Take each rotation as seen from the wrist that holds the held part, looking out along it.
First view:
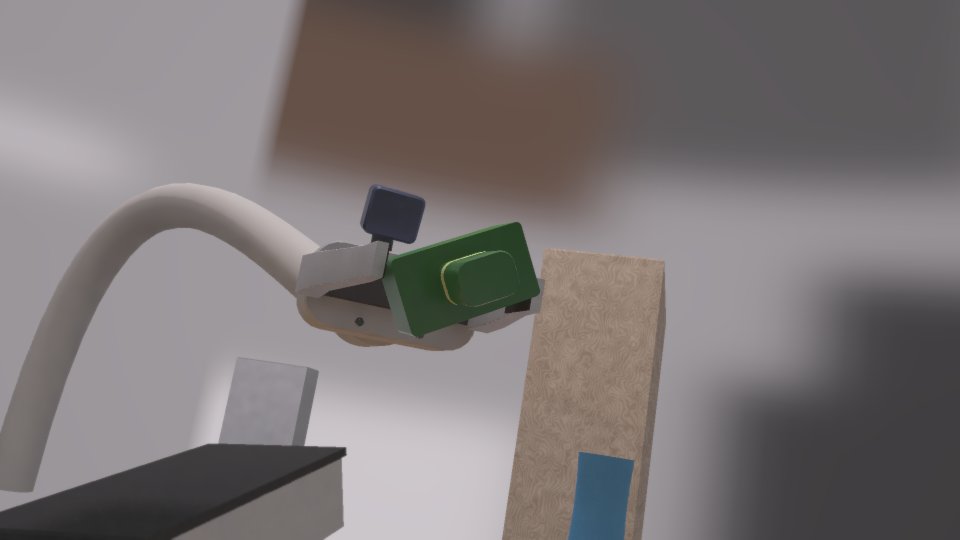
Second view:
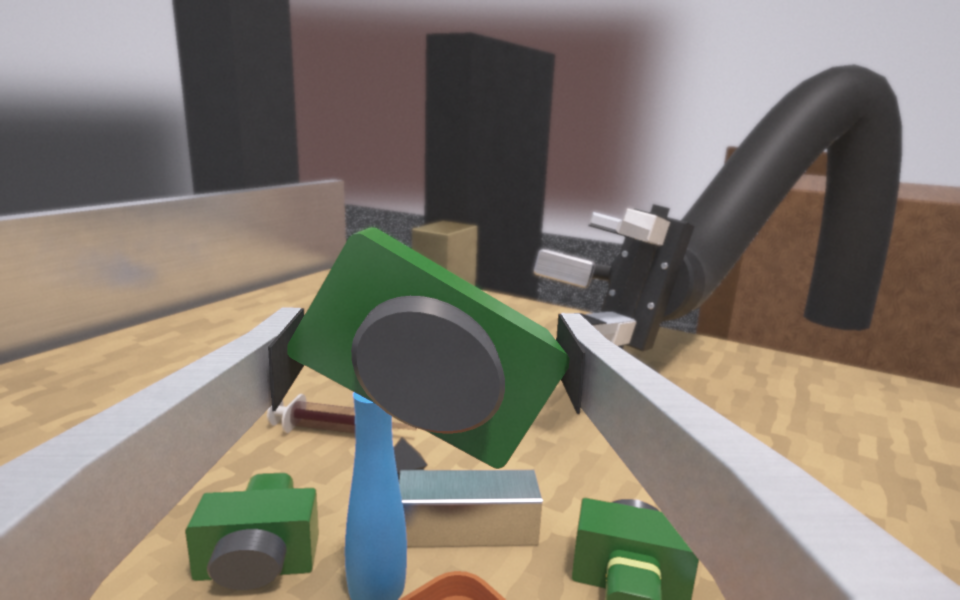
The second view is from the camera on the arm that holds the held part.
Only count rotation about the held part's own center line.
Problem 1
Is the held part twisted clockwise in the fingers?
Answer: Yes
